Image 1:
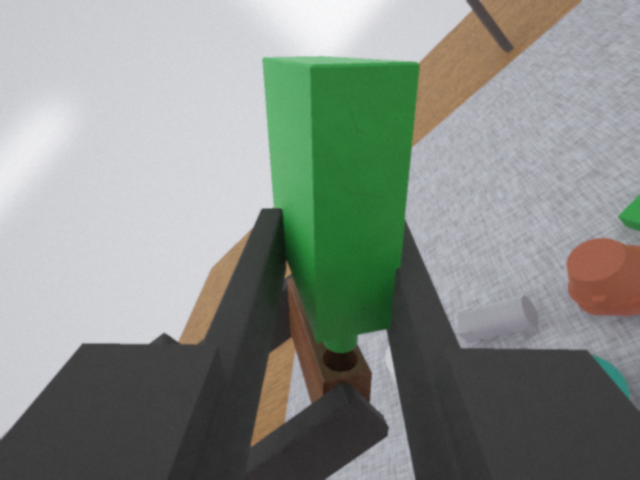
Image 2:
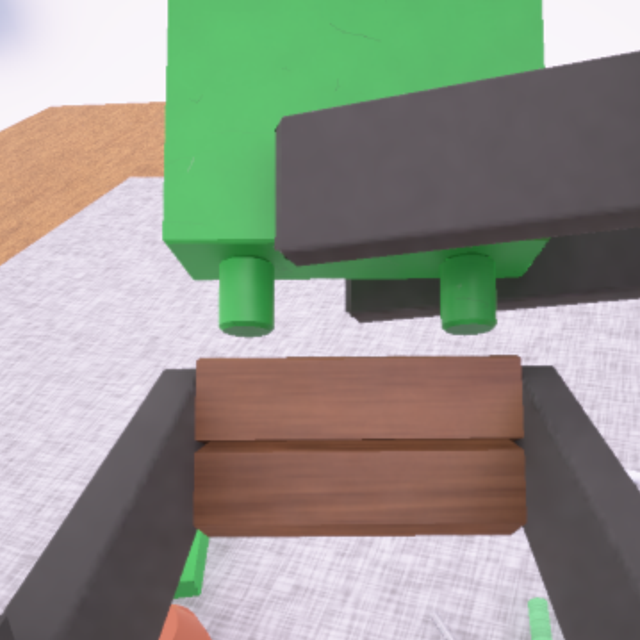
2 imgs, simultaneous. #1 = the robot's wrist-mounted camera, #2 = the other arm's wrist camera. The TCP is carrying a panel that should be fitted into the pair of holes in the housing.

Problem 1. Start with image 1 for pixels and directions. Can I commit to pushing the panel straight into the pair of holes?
Yes. It's lined up and straight, so slide it straight in.
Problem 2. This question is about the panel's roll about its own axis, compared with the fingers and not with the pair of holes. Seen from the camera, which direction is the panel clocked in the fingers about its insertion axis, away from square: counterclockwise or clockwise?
counterclockwise
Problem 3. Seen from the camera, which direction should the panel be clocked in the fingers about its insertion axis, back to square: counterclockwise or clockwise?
clockwise
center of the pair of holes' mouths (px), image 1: (322, 316)
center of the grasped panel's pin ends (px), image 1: (322, 301)
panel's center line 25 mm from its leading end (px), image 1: (321, 216)
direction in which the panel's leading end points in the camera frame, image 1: [0.01, 0.89, 0.46]
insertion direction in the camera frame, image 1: [0.01, 0.89, 0.46]
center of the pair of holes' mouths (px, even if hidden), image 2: (358, 364)
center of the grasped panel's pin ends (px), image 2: (357, 330)
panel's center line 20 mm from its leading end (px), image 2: (356, 197)
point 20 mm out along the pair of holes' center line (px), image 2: (357, 229)
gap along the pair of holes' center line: 4.9 mm
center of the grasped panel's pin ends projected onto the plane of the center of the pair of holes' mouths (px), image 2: (357, 364)
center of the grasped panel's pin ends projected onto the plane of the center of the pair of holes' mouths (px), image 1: (322, 316)
